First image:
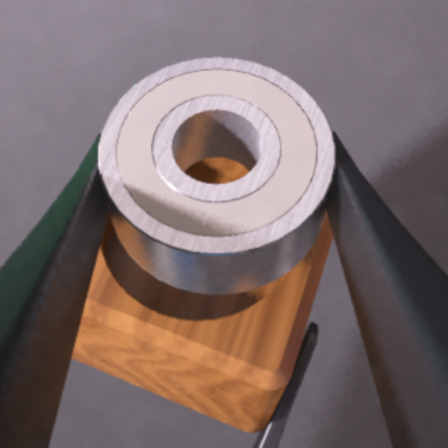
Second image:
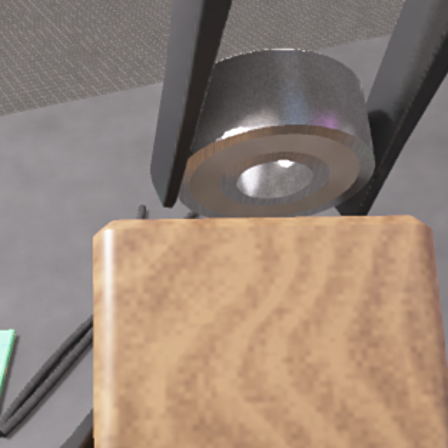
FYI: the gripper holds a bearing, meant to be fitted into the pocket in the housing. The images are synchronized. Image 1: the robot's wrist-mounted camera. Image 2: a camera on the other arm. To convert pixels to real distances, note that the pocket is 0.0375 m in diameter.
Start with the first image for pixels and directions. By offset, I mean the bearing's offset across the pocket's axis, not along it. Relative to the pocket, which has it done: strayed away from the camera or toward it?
toward
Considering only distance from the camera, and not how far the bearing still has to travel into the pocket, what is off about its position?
It is too close to the camera
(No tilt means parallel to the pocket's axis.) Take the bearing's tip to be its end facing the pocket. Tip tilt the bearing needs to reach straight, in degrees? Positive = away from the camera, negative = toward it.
+3°
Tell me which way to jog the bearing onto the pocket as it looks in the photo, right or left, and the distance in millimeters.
Left, 3 millimeters
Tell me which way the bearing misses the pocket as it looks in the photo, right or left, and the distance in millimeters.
Right, 3 millimeters
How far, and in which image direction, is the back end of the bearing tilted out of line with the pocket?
3° to the left
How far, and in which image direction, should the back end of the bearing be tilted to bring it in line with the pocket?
3° to the right
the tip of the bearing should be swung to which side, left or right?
left
